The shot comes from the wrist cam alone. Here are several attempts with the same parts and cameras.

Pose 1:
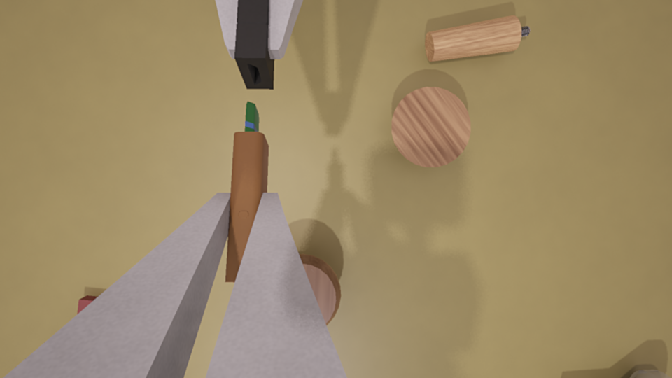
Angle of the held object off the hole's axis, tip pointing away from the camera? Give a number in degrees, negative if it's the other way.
0
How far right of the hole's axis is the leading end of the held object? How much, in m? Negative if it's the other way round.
0.000
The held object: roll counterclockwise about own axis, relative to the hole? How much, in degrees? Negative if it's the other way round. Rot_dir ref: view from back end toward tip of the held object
0
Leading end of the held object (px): (253, 108)
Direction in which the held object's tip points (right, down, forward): [-0.01, -0.97, 0.24]

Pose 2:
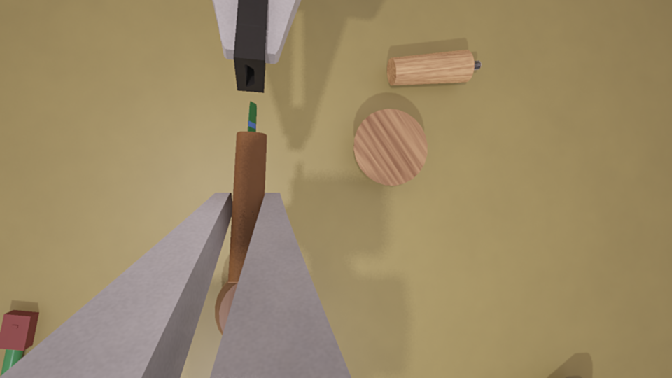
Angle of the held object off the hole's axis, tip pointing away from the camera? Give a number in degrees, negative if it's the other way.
-3
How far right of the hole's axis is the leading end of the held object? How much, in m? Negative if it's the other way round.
+0.001
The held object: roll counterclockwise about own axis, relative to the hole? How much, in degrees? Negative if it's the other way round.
-4
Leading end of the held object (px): (252, 108)
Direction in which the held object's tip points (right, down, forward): [-0.01, -0.97, 0.24]

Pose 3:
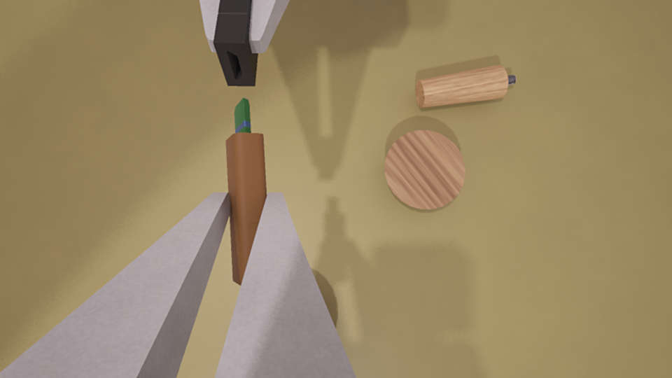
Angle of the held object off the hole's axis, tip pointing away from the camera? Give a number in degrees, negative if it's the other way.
-20
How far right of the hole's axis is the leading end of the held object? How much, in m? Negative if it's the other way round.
+0.003
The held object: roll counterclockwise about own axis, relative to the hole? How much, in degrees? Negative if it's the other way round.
-24
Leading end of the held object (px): (242, 102)
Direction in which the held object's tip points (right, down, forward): [-0.06, -1.00, 0.05]

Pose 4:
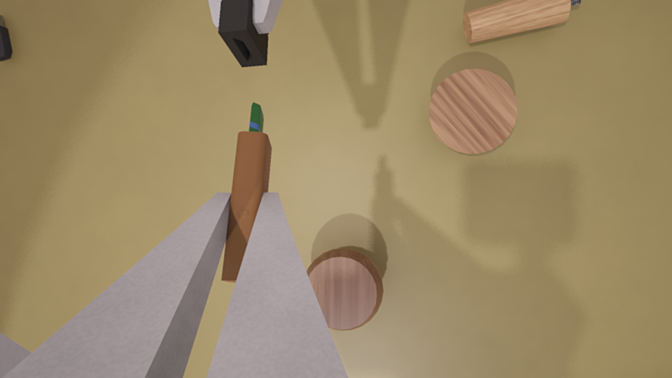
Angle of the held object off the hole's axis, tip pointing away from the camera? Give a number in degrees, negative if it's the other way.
0
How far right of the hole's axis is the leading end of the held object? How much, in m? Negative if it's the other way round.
+0.006
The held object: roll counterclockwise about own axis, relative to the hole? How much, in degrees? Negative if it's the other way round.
-11
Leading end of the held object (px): (258, 110)
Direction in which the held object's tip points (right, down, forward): [0.04, -0.96, 0.27]

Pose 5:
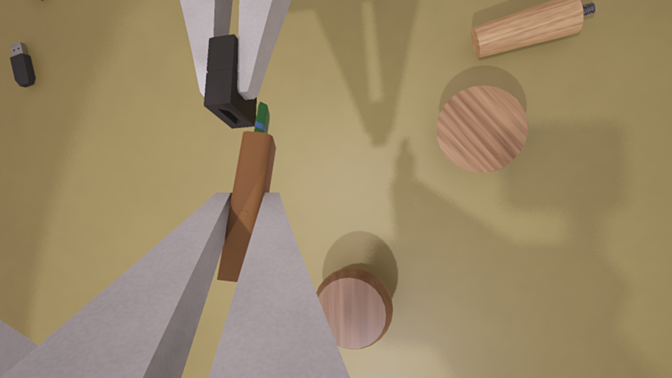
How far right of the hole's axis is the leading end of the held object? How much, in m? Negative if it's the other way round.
+0.010
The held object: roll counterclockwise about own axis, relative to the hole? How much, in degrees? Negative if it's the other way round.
-15
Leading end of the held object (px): (265, 109)
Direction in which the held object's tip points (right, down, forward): [0.11, -0.96, 0.24]

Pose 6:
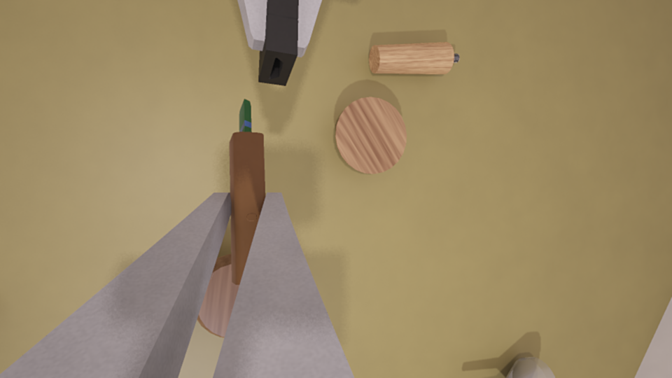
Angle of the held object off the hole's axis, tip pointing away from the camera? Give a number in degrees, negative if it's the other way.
-5
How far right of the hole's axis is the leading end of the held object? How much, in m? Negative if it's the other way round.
-0.009
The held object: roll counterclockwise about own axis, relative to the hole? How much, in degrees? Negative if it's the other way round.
-3
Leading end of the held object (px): (245, 105)
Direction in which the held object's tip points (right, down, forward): [-0.05, -0.99, 0.13]

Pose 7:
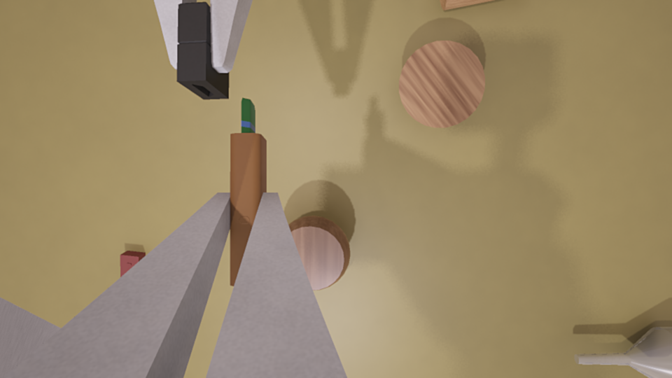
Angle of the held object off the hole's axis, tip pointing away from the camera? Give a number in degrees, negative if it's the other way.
-1
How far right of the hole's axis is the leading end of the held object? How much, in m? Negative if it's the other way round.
+0.013
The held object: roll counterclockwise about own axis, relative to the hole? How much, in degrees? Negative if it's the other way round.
-7
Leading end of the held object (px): (249, 102)
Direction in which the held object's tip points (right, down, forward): [-0.01, -1.00, 0.05]

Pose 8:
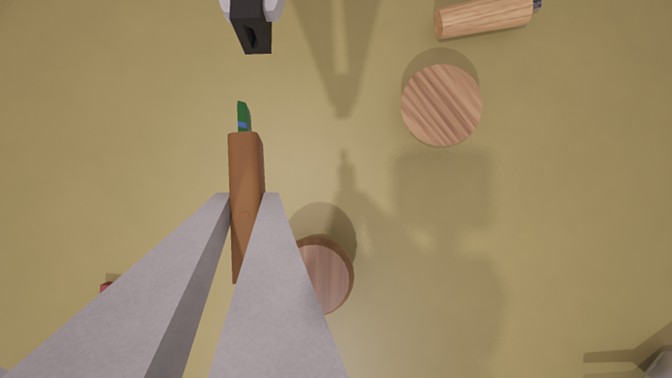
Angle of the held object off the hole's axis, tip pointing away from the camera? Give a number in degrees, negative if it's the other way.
-1
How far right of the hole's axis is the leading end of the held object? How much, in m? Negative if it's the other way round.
-0.001
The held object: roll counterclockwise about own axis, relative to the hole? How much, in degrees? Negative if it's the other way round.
-3
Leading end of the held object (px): (244, 107)
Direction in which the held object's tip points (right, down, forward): [-0.09, -0.98, 0.20]
